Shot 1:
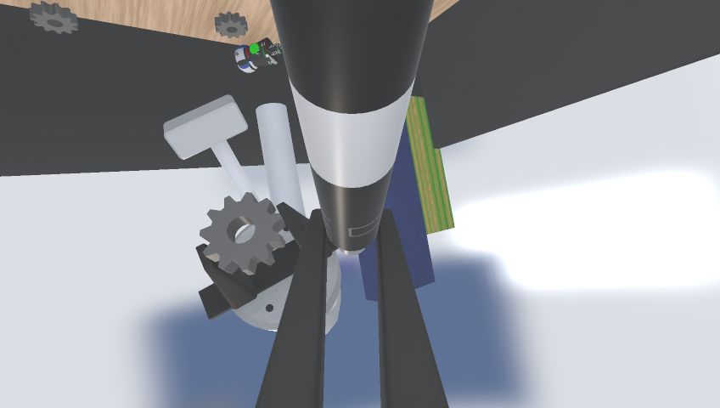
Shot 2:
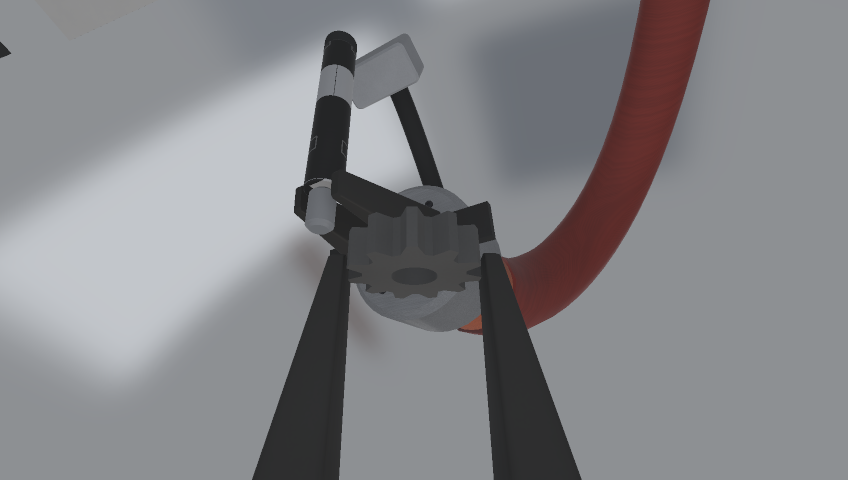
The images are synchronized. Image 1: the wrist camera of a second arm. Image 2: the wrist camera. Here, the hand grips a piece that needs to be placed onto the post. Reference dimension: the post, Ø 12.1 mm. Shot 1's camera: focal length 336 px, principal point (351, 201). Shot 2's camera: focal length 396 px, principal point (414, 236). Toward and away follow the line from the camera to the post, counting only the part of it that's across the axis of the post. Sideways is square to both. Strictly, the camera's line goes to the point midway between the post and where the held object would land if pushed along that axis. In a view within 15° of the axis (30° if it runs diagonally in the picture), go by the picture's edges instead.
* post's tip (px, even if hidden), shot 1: (351, 241)
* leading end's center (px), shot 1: (240, 229)
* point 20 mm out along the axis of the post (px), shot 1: (351, 253)
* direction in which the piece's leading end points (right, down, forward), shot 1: [-0.02, -0.39, -0.92]
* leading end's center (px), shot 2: (414, 241)
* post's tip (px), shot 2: (319, 229)
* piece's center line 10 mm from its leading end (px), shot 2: (414, 271)
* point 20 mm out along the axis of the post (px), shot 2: (313, 273)
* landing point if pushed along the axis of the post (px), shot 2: (412, 171)
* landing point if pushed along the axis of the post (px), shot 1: (220, 210)
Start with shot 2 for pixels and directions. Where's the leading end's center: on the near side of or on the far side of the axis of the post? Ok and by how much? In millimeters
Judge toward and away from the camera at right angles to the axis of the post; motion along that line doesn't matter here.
43.2 mm to the near side
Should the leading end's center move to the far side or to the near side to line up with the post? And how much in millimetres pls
43.2 mm to the far side
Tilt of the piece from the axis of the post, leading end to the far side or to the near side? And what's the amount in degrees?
2 degrees to the near side
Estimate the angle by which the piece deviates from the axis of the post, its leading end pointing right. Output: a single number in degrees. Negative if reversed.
0
